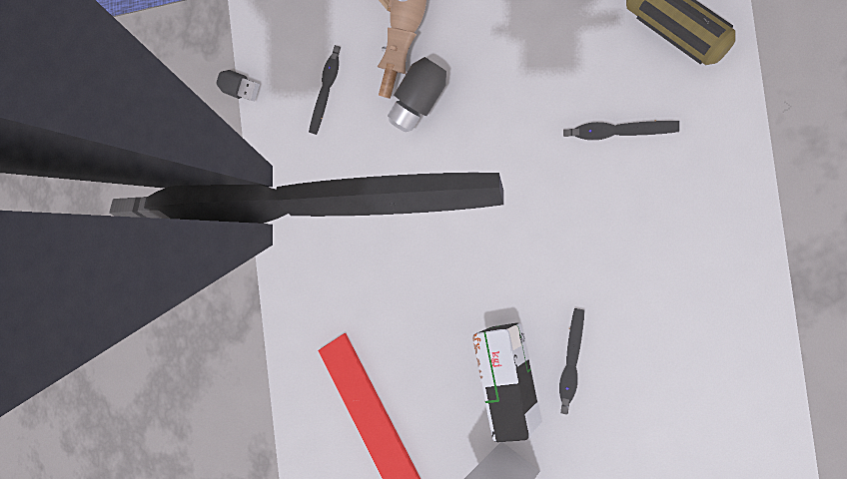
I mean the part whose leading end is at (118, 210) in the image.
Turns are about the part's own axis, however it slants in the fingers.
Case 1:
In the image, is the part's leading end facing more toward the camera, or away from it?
Away
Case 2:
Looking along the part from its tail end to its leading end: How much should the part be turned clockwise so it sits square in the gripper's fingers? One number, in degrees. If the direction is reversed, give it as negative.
-22.2
